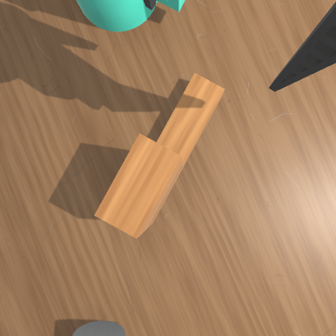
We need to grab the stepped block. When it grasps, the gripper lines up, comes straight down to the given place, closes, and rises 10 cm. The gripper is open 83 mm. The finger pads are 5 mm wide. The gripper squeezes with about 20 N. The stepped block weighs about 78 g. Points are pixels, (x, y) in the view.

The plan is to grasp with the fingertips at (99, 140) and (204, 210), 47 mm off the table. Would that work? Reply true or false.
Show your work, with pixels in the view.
Way in: clear.
The fingers overlap it by 22 mm from their tips.
Width at the pads: 27 mm
Once gripped, the pads press on it about 5° from head-on.
Weight: about 78 g
Center of mass: (157, 170), 5 mm horizontally from the middle of where it's gripped
The pads can hold that.
Answer: true
